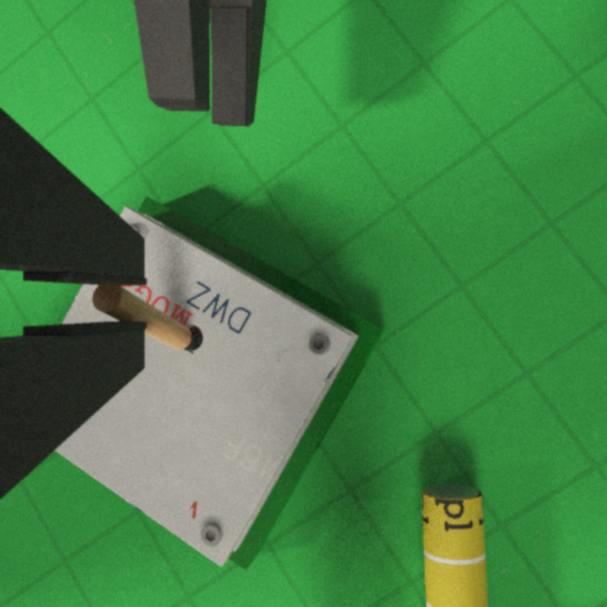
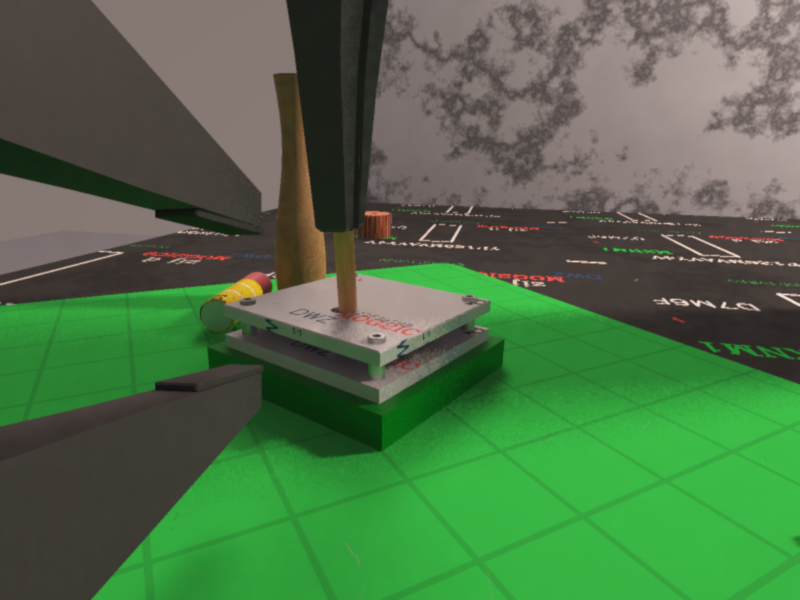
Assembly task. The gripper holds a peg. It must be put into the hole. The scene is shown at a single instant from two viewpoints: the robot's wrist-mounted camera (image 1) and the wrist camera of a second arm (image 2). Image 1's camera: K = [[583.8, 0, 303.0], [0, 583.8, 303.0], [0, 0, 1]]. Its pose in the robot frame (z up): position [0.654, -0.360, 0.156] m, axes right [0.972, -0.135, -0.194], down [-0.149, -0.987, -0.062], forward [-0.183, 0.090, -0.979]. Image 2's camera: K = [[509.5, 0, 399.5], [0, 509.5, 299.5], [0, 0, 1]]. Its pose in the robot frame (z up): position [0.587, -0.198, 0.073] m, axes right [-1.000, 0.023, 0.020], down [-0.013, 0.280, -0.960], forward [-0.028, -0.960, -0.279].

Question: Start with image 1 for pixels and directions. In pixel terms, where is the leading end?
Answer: (179, 337)
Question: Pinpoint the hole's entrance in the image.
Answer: (190, 337)
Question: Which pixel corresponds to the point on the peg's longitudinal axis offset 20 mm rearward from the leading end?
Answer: (141, 315)
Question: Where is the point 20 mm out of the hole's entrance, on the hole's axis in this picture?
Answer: (153, 337)
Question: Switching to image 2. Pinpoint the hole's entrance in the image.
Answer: (340, 310)
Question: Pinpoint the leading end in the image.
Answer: (347, 308)
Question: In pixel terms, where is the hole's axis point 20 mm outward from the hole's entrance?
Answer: (339, 247)
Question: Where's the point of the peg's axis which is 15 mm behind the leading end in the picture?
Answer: (345, 264)
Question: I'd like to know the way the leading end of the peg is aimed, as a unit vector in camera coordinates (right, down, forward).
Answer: [0.00, 0.88, 0.48]
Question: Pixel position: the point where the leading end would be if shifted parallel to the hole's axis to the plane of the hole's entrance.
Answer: (347, 310)
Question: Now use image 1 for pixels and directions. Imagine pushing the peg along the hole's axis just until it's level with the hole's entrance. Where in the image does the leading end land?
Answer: (181, 337)
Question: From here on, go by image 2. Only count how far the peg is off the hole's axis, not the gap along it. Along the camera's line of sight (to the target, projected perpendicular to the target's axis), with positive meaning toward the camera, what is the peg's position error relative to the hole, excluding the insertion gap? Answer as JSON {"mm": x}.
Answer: {"mm": 0.6}
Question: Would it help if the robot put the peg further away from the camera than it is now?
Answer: Yes
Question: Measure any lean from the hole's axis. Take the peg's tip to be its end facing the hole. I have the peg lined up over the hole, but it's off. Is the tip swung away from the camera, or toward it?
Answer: Away from the camera.
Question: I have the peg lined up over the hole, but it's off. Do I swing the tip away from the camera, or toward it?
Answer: Toward the camera.
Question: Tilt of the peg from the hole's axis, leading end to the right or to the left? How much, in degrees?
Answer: 2.5° right
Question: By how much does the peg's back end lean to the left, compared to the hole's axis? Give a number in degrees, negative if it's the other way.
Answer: 2.5
